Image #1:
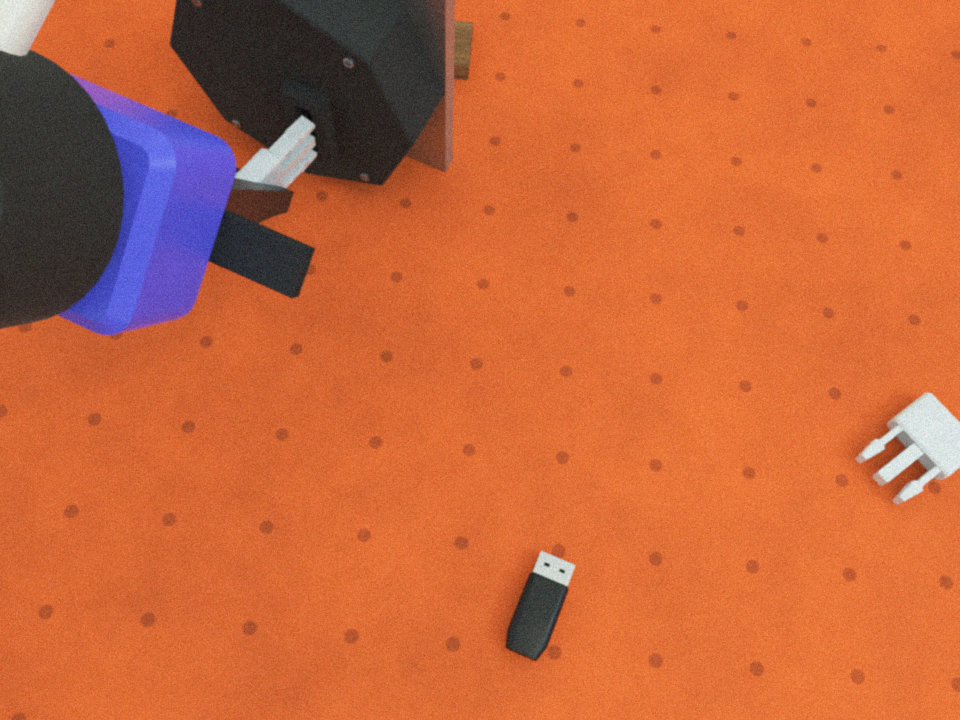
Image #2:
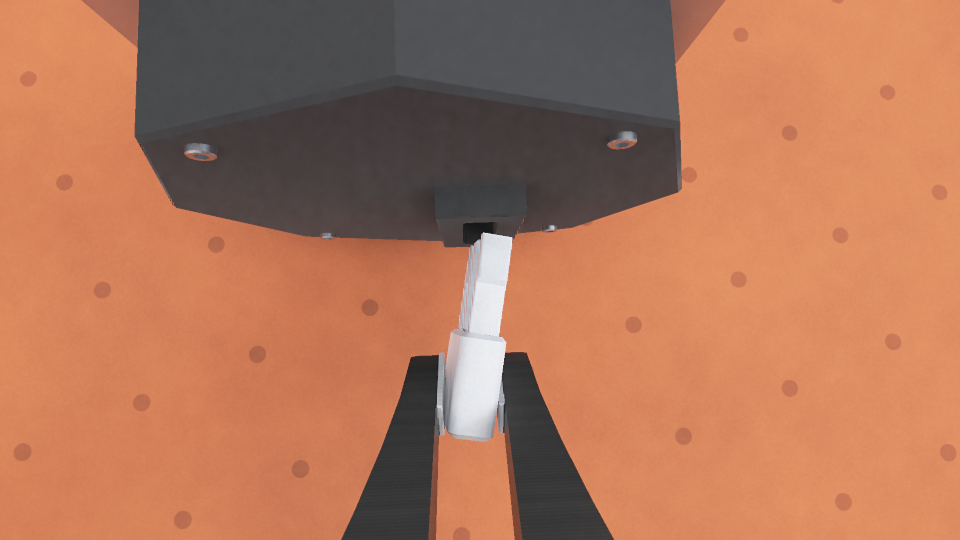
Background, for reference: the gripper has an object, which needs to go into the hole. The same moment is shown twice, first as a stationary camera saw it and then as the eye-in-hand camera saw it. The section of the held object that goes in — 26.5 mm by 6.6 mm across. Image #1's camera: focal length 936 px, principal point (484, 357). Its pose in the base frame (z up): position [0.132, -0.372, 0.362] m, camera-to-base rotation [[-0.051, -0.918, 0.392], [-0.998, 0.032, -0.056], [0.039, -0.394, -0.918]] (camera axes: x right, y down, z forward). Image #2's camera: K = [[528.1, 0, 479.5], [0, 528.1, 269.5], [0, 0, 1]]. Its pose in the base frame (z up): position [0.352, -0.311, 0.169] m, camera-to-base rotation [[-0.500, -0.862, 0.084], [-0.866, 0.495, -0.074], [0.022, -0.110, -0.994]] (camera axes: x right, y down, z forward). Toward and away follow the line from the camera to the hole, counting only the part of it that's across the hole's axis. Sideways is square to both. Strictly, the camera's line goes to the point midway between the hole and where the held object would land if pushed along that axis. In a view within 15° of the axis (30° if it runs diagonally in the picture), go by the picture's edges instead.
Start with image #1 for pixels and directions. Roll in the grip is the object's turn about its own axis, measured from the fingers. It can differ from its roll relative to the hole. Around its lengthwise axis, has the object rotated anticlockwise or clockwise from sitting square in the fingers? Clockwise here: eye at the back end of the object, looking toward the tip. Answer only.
clockwise
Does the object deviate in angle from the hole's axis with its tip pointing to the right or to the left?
right
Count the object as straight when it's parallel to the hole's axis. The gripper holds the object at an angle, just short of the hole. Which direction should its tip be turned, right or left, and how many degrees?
Left, 9 degrees
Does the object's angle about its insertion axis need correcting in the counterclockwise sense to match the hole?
Yes.
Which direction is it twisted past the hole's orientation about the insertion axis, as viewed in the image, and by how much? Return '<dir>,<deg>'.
clockwise,7
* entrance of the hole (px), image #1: (306, 129)
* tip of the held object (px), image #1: (309, 136)
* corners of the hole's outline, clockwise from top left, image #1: (293, 104), (310, 111), (319, 153), (302, 146)
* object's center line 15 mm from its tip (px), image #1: (285, 161)
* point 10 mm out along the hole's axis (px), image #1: (294, 147)
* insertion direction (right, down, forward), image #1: [0.42, -0.83, 0.37]
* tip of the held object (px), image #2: (489, 242)
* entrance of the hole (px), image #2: (479, 234)
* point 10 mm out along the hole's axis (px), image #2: (480, 276)
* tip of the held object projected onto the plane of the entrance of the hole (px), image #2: (489, 234)
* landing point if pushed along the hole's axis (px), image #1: (311, 132)
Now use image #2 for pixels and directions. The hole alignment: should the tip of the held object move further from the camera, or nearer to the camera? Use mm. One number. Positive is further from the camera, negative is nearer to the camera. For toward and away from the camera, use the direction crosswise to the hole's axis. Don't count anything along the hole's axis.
-0.9
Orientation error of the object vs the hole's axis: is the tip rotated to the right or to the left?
right
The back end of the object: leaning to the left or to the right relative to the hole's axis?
left
